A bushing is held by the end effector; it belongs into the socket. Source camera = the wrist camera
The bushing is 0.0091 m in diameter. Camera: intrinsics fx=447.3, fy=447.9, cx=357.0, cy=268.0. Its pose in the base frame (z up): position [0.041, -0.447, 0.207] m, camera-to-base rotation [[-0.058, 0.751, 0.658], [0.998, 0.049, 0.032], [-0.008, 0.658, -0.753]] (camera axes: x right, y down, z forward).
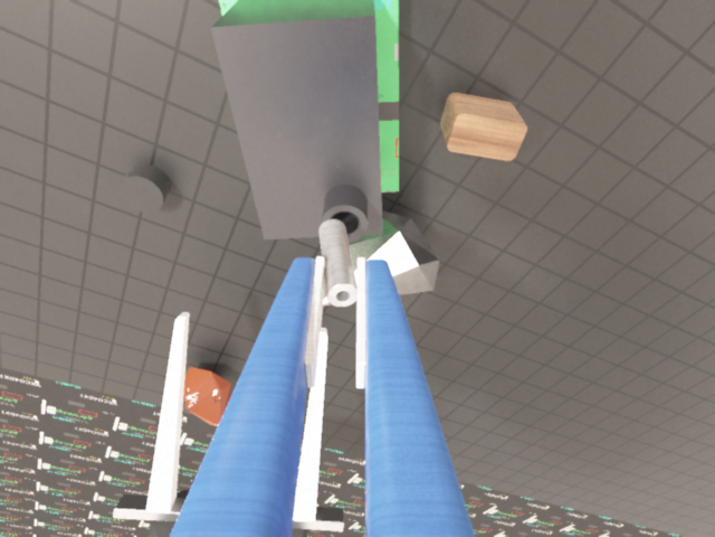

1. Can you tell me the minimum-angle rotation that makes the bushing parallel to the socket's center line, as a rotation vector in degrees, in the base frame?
[8, 0, 0]
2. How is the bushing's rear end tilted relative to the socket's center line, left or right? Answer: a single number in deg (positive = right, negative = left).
+8
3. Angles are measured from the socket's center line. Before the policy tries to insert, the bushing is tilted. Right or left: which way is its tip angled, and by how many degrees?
Left, 8 degrees
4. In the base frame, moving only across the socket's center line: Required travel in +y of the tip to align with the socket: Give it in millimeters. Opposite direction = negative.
+4.0
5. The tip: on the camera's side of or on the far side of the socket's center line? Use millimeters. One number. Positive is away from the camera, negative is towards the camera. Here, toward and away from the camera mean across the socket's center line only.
-4.0
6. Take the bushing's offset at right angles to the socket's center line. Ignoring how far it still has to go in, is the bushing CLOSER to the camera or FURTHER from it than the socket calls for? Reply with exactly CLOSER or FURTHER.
CLOSER
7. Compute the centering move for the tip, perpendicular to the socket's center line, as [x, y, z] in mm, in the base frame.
[4.1, 4.0, 0.0]
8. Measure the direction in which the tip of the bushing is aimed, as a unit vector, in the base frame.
[0.00, -0.15, -0.99]
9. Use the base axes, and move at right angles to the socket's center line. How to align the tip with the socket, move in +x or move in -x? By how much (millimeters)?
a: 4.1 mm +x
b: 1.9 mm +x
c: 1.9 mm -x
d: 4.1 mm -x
a
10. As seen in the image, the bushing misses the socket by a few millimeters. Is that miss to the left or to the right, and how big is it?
To the left, 4.1 mm
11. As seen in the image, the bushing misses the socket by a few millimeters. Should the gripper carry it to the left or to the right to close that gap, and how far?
To the right, 4.1 mm
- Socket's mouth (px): x=344, y=224
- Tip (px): x=332, y=230
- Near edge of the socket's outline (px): x=345, y=213
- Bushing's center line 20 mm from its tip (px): x=338, y=269
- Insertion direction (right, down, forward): [0.01, -0.66, 0.75]
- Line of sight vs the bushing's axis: 37°
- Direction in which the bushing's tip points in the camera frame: [-0.14, -0.66, 0.74]
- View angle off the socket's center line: 36°
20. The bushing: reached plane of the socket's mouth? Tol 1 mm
No
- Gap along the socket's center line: 9.4 mm
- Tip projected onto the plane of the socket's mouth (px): x=333, y=214
